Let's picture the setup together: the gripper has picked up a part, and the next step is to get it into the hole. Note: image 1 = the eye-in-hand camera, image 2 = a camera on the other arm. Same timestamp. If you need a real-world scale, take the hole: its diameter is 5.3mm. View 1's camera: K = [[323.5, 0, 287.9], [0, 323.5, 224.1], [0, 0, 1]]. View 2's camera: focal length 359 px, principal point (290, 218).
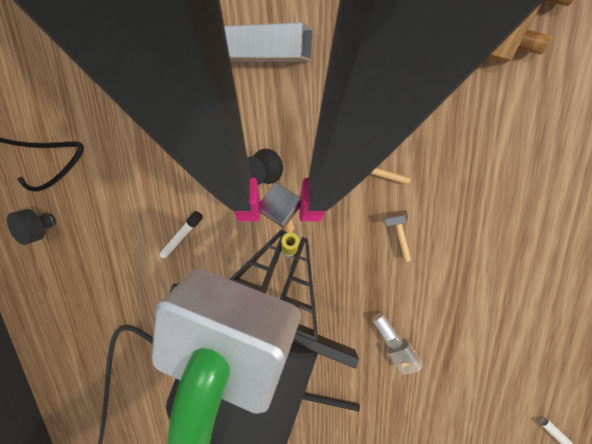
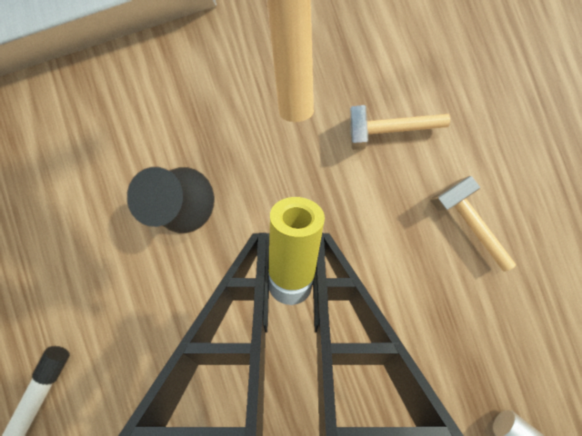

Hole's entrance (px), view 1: (290, 240)
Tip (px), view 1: (289, 228)
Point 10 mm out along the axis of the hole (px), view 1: (290, 236)
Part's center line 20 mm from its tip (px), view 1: (284, 215)
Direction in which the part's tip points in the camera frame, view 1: [0.12, 0.29, 0.95]
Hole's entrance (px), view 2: (297, 215)
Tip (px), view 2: (296, 111)
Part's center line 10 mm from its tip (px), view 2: (291, 37)
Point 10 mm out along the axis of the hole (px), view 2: (301, 172)
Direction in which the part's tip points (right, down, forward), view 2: [0.07, 0.64, 0.76]
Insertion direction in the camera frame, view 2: [-0.06, 0.68, 0.73]
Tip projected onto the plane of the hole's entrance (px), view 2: (288, 212)
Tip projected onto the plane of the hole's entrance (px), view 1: (288, 238)
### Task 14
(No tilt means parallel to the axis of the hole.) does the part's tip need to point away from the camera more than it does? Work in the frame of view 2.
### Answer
no
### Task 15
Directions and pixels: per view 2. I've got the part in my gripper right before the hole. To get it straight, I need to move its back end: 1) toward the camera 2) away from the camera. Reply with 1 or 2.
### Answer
2
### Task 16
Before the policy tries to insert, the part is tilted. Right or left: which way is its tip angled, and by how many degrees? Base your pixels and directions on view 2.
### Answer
Right, 7 degrees
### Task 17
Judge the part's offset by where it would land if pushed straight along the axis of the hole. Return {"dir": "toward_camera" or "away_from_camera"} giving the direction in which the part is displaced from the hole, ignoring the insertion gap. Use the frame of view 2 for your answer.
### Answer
{"dir": "away_from_camera"}
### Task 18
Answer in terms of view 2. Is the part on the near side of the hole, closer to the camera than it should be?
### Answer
No
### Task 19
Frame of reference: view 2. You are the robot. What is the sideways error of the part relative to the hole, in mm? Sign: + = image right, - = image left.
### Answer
-2 mm
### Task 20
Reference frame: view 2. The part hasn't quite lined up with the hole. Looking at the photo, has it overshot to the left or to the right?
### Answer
It has overshot to the left.
